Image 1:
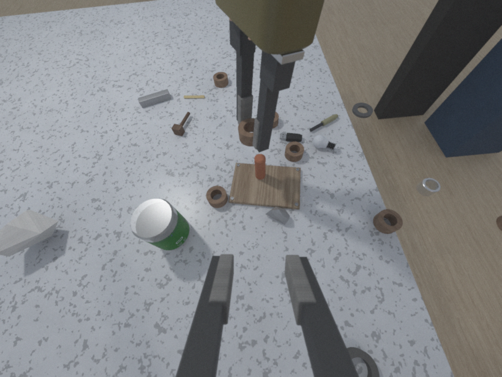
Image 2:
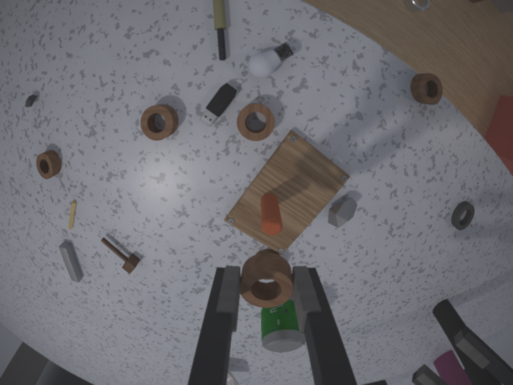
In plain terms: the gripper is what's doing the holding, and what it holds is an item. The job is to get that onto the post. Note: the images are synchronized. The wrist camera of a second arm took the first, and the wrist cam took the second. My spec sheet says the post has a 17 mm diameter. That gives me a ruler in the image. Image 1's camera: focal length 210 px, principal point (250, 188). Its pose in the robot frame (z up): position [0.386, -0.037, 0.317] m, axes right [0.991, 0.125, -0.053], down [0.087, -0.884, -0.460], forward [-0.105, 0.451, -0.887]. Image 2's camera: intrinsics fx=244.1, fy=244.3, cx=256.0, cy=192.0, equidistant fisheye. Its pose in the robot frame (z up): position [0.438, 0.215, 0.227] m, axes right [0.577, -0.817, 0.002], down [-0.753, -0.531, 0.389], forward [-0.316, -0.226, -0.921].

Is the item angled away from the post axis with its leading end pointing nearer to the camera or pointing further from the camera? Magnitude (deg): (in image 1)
Nearer, 3 deg
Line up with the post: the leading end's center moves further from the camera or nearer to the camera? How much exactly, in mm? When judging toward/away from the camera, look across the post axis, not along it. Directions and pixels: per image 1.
Nearer, 1.7 mm
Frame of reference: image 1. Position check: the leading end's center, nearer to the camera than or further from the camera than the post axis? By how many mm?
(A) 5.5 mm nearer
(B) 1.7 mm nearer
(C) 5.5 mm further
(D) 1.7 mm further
D
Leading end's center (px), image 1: (251, 137)
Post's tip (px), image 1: (259, 157)
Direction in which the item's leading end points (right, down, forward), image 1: [0.05, 0.51, 0.86]
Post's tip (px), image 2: (272, 227)
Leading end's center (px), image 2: (266, 272)
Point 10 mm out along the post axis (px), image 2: (273, 234)
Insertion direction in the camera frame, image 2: [0.00, -0.39, 0.92]
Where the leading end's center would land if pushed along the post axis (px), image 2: (264, 236)
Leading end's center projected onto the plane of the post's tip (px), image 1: (253, 157)
